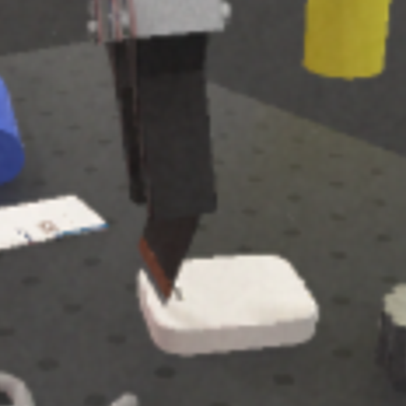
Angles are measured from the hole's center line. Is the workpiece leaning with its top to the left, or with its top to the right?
Top to the right

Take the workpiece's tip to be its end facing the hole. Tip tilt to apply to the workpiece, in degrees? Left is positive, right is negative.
-12°

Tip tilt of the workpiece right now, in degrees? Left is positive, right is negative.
+12°

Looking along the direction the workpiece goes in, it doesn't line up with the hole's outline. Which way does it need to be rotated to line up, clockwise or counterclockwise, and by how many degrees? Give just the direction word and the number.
clockwise 19

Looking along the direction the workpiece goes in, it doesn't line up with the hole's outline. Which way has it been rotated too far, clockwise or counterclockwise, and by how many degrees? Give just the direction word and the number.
counterclockwise 19

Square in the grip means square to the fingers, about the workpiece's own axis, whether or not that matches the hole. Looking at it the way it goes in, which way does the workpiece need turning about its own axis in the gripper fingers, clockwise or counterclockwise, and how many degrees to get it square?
25° clockwise

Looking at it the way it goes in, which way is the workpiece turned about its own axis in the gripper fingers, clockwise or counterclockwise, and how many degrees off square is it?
25° counterclockwise

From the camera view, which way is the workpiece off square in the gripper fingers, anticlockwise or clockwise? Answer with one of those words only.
anticlockwise

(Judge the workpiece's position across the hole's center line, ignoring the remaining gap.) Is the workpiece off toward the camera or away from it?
toward

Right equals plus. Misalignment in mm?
-6.8 mm

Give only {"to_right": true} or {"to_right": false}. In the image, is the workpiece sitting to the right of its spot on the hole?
{"to_right": false}

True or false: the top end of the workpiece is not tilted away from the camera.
True

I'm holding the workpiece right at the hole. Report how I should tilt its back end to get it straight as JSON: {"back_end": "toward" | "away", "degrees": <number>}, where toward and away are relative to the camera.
{"back_end": "away", "degrees": 28}

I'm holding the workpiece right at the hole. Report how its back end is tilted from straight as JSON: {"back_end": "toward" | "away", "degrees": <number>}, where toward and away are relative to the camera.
{"back_end": "toward", "degrees": 28}
